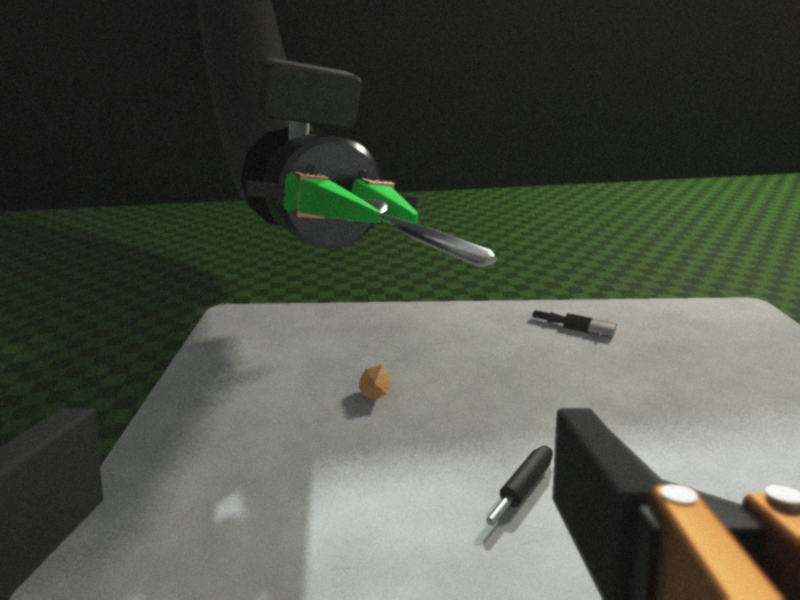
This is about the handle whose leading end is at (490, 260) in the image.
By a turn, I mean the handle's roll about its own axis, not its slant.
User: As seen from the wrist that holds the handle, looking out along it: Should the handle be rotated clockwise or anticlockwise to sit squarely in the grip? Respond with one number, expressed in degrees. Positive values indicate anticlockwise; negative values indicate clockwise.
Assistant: 22.7
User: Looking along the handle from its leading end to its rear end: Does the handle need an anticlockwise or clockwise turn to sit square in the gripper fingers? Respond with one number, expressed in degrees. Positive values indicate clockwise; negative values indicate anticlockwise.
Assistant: 22.7
